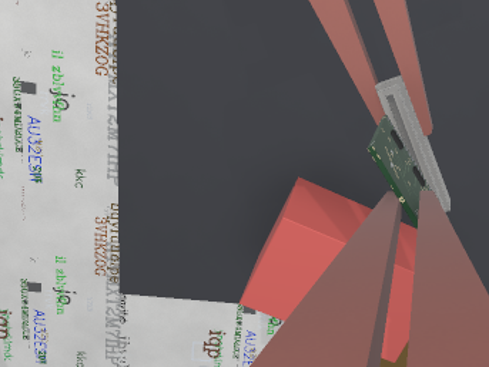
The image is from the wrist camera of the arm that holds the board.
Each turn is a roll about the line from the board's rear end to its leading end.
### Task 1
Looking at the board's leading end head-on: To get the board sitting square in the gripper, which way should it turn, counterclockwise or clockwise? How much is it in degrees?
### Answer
29° counterclockwise
